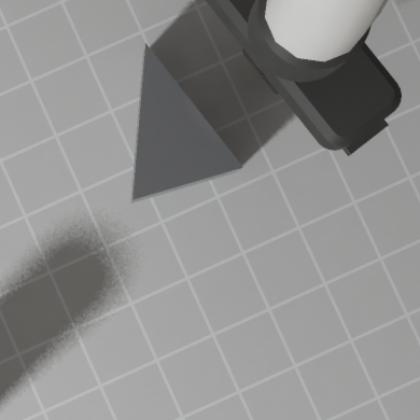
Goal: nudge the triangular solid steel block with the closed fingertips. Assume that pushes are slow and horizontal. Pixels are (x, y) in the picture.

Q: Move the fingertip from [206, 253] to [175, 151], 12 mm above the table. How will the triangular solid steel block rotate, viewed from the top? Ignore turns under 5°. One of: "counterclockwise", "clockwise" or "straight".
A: straight
